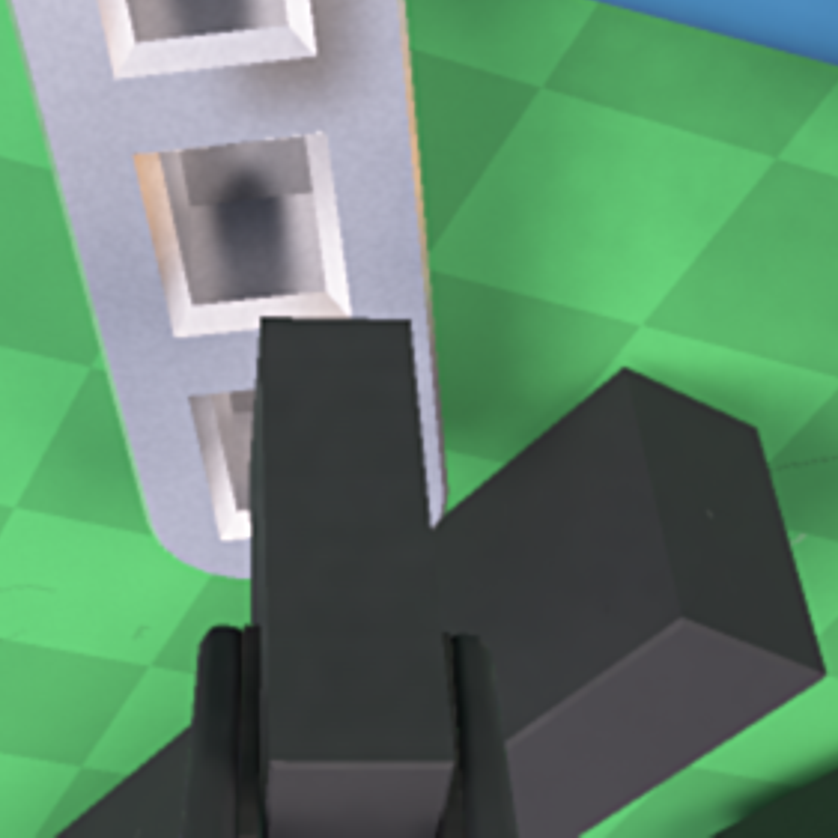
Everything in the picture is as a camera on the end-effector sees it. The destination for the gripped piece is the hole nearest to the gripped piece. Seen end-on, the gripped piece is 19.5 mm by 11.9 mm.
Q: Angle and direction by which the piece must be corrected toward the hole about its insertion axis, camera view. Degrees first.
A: 10° counterclockwise
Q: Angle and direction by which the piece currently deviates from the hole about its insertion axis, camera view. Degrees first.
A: 10° clockwise
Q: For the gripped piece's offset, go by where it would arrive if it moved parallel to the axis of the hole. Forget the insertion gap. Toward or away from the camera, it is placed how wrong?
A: Too much toward the camera
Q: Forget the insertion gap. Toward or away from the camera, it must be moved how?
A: Away from the camera
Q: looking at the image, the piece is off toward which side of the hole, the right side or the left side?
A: the right side
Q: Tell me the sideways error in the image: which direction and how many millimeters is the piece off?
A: Right, 6 mm
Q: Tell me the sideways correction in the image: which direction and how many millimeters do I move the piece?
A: Left, 6 mm
